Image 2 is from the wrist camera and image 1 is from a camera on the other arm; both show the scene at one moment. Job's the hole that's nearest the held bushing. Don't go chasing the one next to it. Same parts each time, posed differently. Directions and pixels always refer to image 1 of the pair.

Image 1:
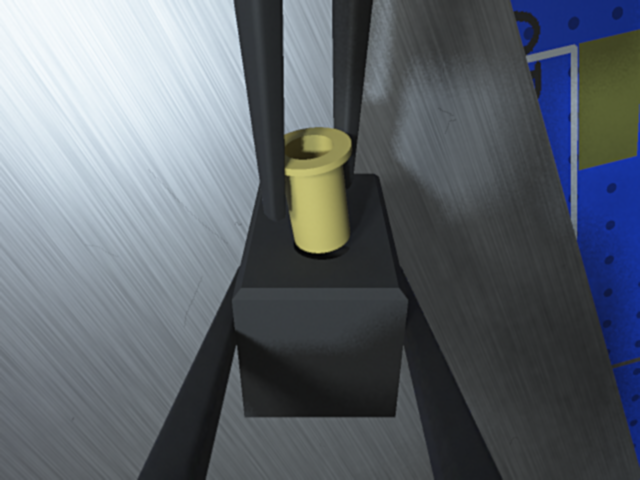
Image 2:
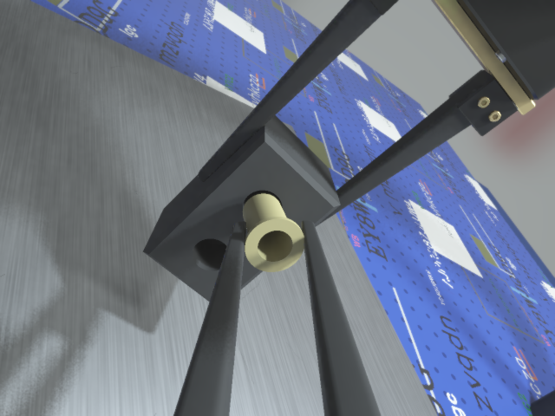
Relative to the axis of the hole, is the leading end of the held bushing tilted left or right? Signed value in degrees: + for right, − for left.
7
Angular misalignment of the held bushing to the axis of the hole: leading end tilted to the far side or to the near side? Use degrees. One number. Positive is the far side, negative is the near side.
8
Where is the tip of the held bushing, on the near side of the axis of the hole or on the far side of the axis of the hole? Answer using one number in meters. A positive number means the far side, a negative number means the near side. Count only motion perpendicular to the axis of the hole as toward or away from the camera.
0.0001
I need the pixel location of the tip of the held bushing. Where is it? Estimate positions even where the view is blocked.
(322, 234)
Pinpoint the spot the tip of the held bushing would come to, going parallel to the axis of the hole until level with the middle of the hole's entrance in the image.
(322, 244)

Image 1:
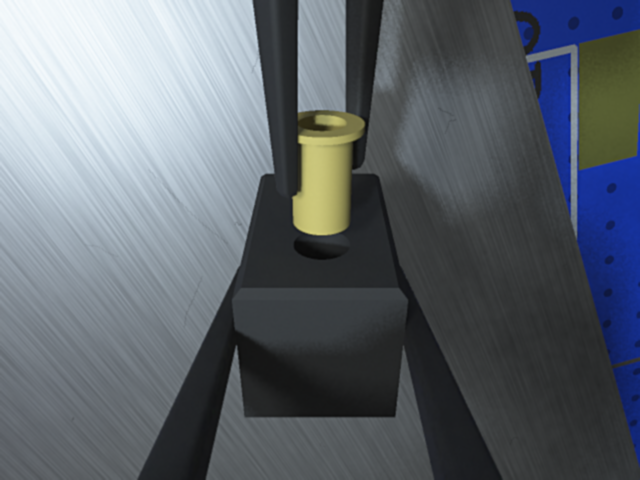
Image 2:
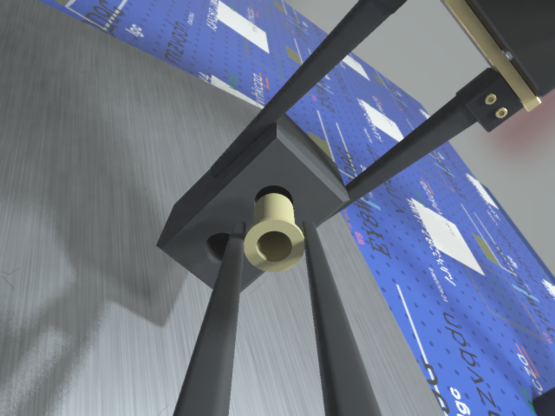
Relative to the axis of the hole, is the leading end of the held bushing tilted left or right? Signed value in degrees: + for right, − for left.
0
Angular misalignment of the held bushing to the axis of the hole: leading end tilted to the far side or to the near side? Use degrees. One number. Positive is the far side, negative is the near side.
0
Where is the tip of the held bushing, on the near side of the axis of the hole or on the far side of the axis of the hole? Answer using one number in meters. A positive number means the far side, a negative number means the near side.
0.0000
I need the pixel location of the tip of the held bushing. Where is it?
(321, 220)
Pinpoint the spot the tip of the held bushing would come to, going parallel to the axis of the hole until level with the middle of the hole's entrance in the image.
(321, 244)

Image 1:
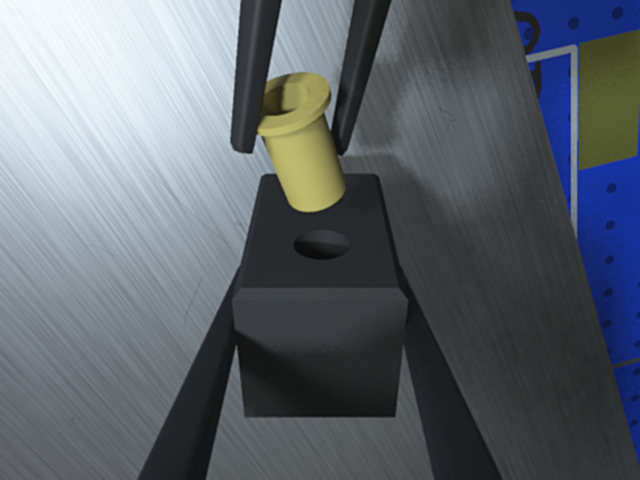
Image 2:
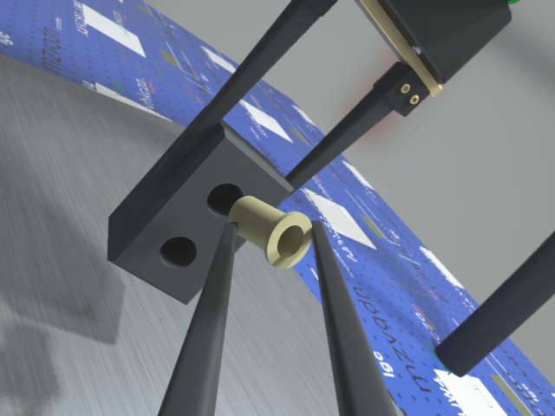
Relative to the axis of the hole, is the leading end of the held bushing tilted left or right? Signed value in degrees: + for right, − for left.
15
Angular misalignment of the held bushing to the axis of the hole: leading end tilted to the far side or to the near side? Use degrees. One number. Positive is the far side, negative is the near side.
16
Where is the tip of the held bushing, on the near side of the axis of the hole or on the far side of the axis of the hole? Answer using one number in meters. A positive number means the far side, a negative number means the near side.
-0.0042
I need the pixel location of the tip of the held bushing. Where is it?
(316, 189)
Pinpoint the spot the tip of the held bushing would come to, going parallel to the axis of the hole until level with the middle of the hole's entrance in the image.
(316, 251)

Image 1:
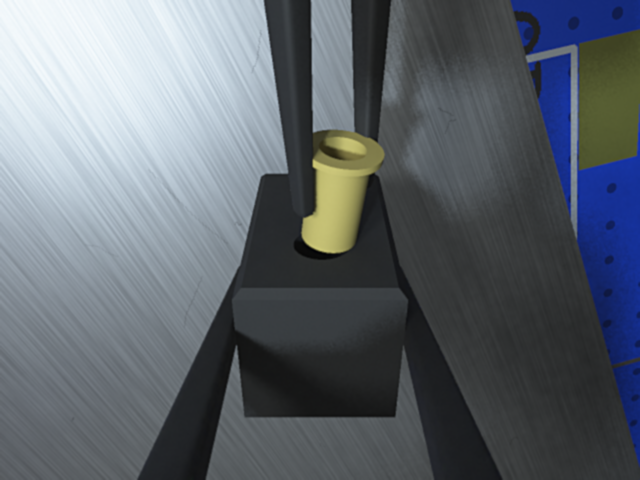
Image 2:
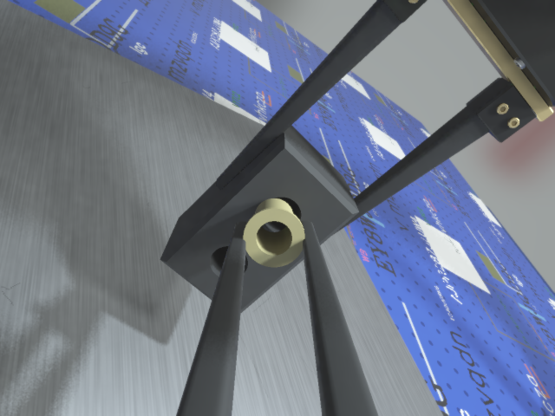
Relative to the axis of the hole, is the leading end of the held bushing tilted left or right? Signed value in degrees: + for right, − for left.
-7
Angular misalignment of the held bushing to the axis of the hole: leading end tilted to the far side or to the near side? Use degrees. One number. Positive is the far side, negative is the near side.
6
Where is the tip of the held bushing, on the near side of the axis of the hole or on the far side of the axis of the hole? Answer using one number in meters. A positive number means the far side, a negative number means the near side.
0.0024
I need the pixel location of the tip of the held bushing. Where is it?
(329, 235)
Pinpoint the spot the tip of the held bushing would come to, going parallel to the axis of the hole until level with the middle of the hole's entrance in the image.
(329, 240)

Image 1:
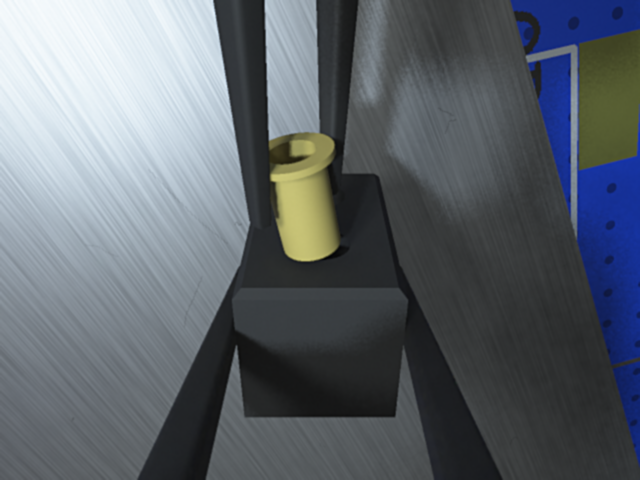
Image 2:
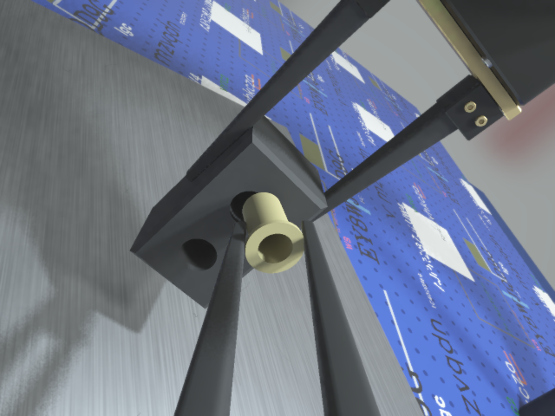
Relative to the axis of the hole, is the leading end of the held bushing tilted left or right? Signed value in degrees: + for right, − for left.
10
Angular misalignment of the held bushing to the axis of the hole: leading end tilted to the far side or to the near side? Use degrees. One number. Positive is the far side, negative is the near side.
5
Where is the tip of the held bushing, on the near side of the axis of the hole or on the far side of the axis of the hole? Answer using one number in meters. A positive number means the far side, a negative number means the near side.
-0.0049
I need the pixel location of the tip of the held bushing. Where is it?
(312, 242)
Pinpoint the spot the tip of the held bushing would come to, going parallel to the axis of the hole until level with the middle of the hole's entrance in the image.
(312, 252)

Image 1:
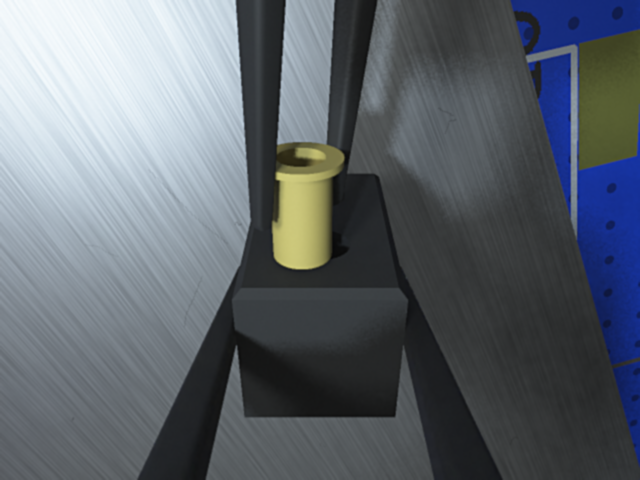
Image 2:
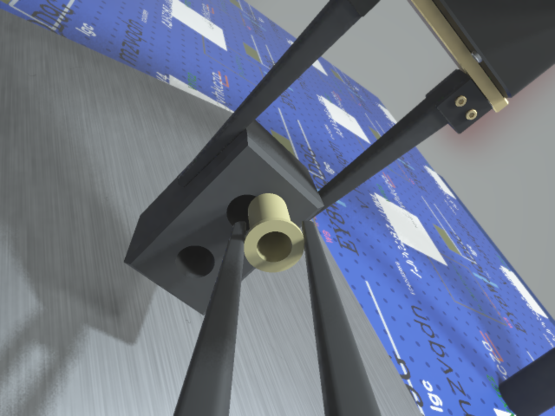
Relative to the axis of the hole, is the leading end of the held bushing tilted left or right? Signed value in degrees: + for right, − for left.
0
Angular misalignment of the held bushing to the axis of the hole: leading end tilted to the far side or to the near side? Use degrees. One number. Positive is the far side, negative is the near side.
0
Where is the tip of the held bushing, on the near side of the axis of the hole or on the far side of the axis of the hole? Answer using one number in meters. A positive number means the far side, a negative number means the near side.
-0.0069
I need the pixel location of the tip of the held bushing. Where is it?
(302, 252)
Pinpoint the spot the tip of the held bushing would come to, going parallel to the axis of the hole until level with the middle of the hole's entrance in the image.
(302, 256)
